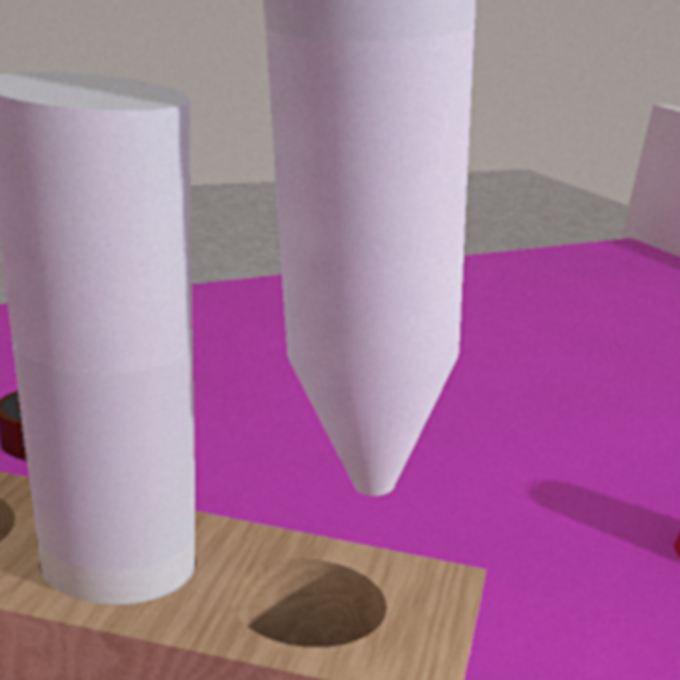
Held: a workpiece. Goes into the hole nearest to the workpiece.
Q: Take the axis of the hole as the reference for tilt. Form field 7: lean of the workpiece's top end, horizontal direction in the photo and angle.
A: Left, 6°
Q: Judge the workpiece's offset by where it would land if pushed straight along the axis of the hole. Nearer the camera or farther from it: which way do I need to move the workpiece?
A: Nearer the camera.
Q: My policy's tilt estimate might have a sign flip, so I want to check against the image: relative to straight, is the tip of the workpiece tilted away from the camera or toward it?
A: The tip is tilted away from the camera.
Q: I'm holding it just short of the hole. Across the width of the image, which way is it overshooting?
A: To the right.
